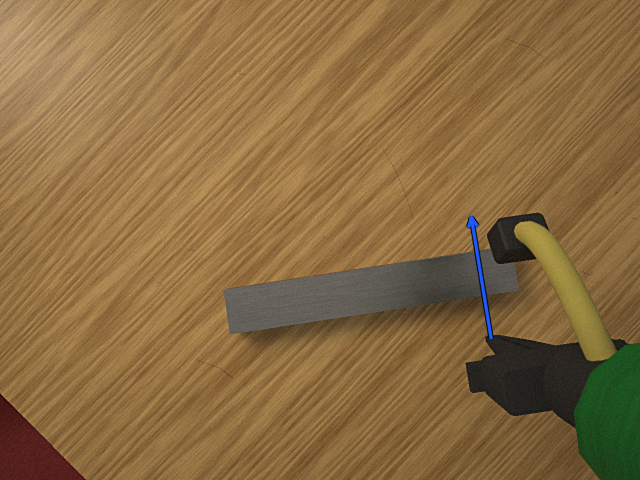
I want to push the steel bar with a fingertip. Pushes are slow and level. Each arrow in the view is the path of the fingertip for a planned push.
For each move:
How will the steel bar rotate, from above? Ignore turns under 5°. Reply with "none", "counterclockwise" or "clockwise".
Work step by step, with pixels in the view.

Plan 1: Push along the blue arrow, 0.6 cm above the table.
Center of mass: (369, 289)
Path: (491, 337) to (471, 217)
Looking along the push, its line passes 9.5 cm right of the center of mass.
Pushing on the right turns it counterclockwise.
Answer: counterclockwise
